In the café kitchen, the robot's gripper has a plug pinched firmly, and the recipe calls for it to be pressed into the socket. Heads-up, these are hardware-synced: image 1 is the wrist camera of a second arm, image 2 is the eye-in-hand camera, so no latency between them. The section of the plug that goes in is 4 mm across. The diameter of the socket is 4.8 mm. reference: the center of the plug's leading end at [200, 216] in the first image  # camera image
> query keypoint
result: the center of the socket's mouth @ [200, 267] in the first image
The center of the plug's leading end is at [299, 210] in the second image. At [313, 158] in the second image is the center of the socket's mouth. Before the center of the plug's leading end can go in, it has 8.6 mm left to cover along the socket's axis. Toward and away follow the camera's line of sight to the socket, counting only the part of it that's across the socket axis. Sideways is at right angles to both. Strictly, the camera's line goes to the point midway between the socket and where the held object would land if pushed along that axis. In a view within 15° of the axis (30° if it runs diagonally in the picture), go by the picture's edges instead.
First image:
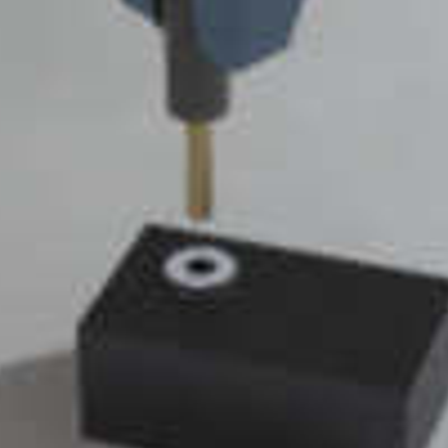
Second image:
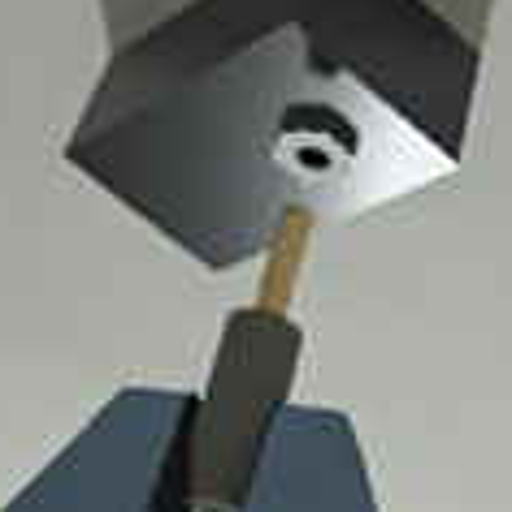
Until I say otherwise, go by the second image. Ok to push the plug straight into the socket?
Yes. It's lined up and straight, so slide it straight in.
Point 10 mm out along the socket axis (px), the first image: [199, 209]
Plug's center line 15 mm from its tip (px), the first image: [198, 125]
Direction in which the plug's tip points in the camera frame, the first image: [0.02, 0.75, 0.66]
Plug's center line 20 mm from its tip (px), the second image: [260, 344]
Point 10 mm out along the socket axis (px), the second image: [295, 219]
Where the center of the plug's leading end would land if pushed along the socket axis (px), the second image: [315, 159]
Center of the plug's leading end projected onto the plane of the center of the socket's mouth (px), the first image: [200, 266]
